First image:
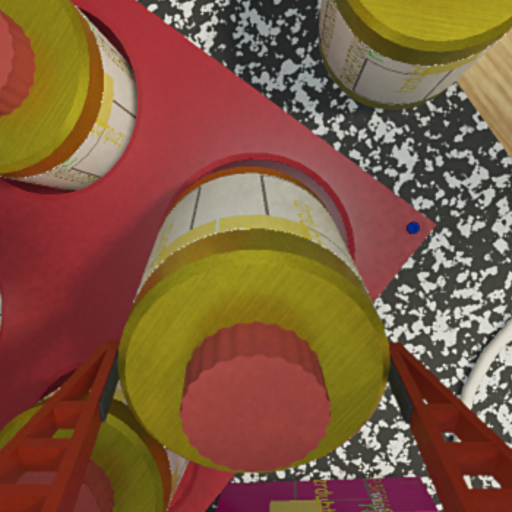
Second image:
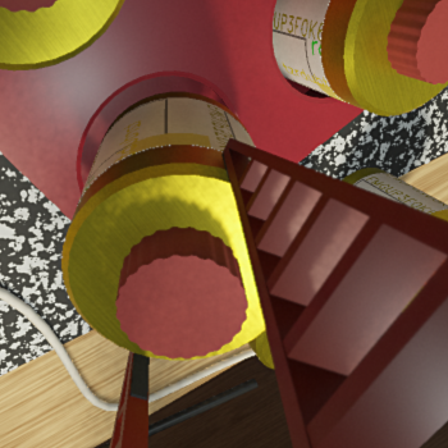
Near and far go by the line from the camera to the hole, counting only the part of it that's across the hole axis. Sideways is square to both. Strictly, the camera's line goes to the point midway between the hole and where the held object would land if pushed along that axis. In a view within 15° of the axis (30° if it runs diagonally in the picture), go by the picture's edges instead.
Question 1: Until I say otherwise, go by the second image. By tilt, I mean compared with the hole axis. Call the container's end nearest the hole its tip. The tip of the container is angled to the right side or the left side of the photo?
It is angled to the right side.

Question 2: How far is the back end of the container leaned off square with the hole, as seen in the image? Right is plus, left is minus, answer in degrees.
-15°

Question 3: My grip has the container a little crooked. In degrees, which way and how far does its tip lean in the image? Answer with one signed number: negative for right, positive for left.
-15°

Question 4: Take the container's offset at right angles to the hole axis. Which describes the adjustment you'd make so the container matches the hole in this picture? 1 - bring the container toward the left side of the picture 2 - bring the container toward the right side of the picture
1

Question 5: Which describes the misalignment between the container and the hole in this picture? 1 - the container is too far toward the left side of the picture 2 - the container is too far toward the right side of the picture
2

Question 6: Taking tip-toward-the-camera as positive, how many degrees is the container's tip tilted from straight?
-16 degrees

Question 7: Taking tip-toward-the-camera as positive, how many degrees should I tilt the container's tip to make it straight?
16 degrees
